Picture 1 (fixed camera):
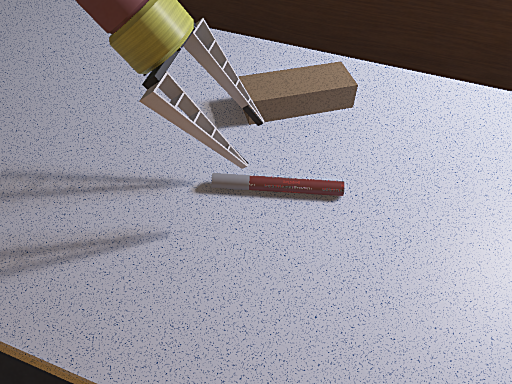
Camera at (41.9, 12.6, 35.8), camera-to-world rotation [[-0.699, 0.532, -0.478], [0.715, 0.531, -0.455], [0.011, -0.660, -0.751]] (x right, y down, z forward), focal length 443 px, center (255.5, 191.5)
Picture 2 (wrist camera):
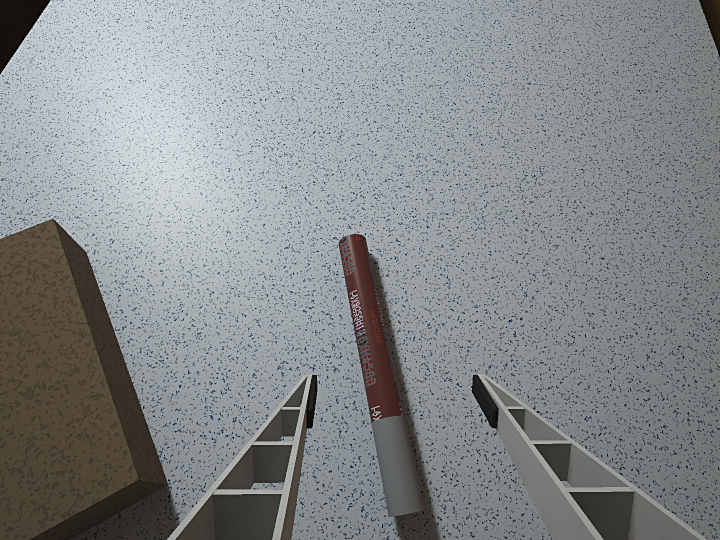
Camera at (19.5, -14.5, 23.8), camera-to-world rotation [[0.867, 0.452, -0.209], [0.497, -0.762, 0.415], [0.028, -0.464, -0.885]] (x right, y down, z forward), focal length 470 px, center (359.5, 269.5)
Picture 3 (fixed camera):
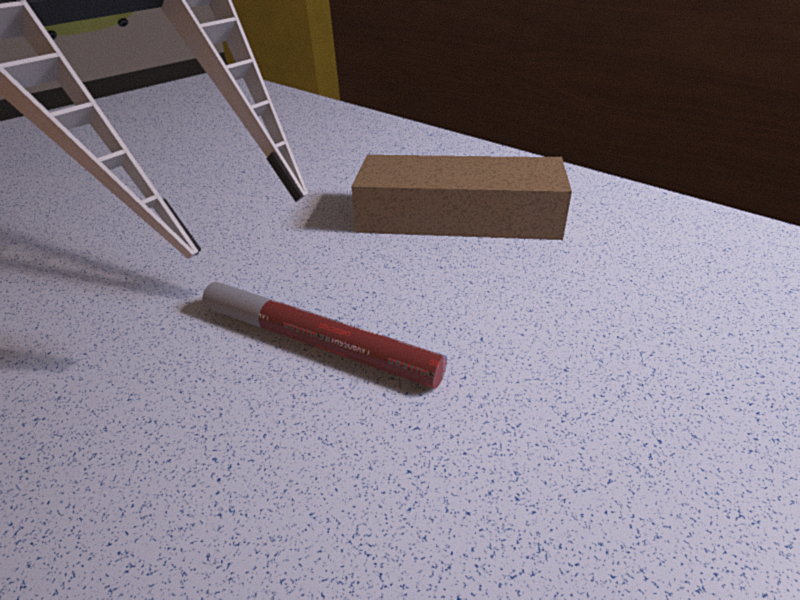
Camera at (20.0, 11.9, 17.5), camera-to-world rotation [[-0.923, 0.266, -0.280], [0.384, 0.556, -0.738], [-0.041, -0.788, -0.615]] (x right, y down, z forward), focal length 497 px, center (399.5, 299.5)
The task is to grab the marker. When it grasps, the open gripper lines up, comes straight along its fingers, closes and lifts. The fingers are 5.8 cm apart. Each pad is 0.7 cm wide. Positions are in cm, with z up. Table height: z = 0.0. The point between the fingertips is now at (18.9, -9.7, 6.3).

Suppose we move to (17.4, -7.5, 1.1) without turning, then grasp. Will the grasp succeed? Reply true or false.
true

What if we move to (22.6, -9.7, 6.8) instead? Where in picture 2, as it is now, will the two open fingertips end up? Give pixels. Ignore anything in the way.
(406, 433) and (570, 432)

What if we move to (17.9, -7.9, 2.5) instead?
(325, 358) and (449, 358)

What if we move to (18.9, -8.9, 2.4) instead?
(331, 389) and (458, 388)
